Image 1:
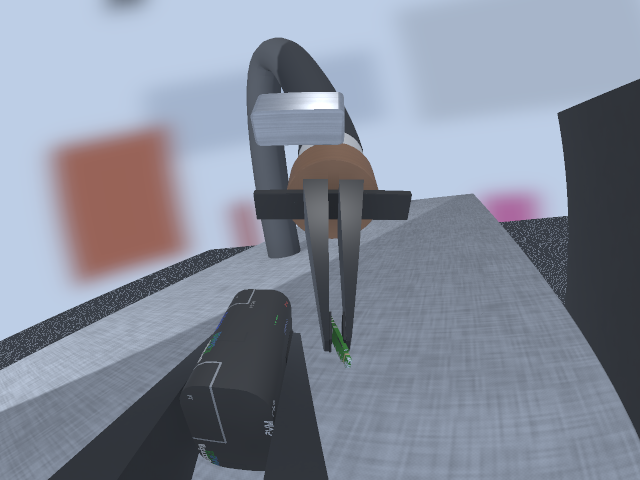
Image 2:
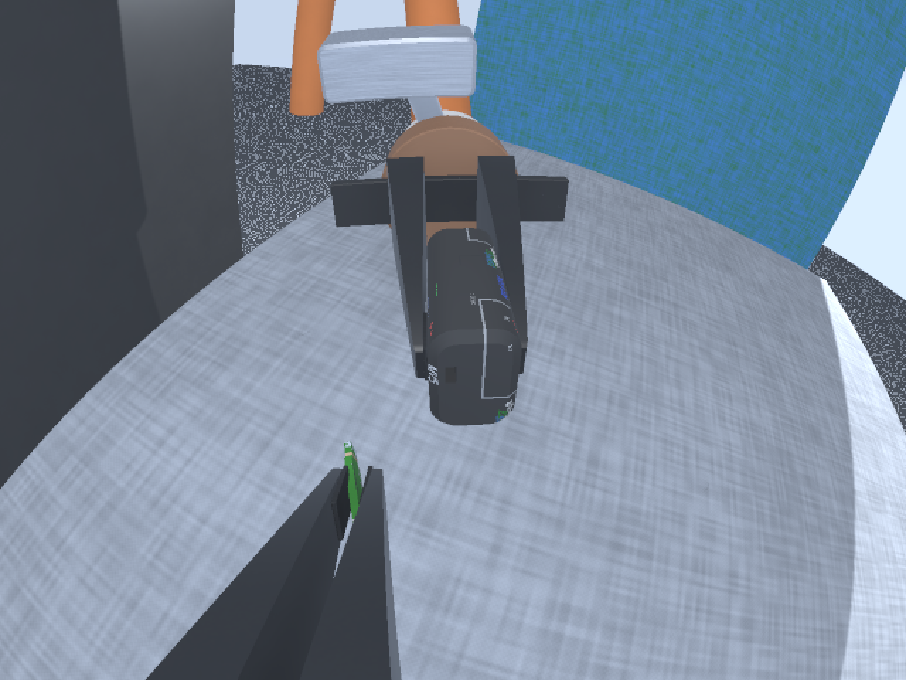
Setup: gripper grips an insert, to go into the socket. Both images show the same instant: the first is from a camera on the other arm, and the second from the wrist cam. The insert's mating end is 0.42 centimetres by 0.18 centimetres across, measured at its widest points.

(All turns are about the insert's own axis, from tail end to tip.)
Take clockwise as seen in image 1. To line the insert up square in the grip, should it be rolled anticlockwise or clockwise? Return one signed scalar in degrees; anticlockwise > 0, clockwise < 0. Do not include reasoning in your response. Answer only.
10.0
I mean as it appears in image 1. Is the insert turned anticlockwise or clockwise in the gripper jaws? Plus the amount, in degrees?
clockwise, 10.0°
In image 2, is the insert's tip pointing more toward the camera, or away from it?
away
